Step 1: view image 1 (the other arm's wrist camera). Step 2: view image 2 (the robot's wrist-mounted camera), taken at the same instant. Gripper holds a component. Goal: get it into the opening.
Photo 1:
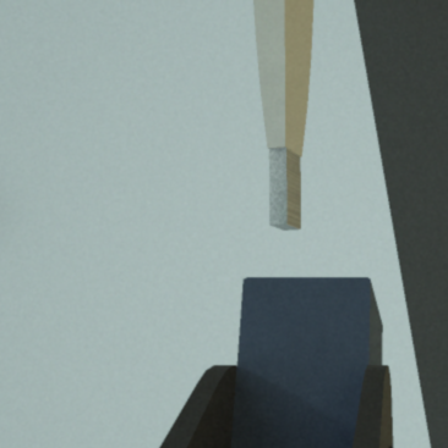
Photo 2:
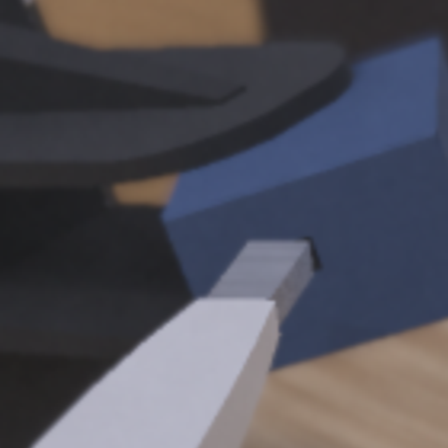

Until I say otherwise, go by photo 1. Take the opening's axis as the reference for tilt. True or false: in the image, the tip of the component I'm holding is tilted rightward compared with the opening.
True

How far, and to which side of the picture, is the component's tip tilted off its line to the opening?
3° to the right

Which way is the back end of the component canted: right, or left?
It's canted left.

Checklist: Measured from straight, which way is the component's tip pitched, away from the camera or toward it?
The tip is pitched 12° away from the camera.

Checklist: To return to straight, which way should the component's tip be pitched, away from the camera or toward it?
The tip should be pitched 12° toward the camera.

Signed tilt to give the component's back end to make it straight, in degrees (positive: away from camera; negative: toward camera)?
+12°

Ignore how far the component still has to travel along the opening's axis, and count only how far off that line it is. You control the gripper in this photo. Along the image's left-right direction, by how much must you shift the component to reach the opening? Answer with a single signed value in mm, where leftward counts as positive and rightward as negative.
-3 mm

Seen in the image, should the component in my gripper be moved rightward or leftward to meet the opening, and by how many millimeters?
Rightward, 3 mm

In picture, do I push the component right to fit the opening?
Yes

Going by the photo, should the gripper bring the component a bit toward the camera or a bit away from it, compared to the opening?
A bit toward the camera, 2 mm.
